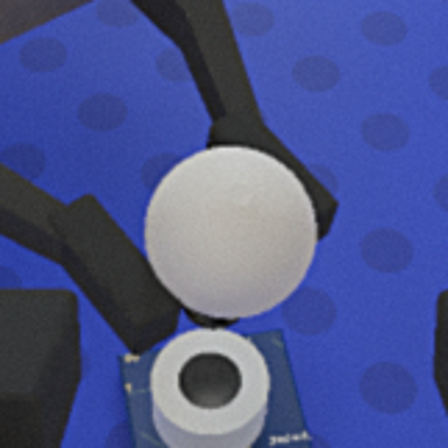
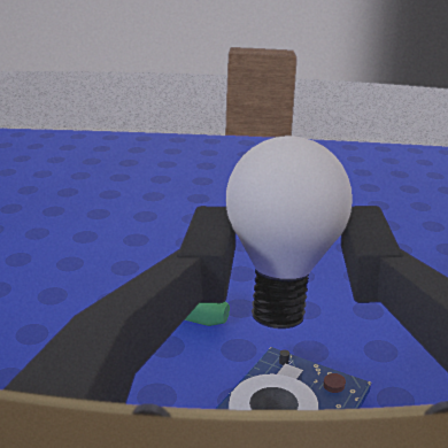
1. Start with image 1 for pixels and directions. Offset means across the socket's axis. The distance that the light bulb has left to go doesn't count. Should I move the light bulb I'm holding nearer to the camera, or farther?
I should move it nearer.

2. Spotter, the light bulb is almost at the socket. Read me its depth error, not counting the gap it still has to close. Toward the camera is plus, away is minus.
-1.3 mm

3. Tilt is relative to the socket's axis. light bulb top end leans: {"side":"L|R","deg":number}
{"side":"R","deg":5.0}

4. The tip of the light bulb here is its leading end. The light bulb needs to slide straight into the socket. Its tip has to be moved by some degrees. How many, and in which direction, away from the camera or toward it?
8.3 degrees, toward the camera.

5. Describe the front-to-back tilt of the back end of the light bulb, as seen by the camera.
Leaning toward the camera
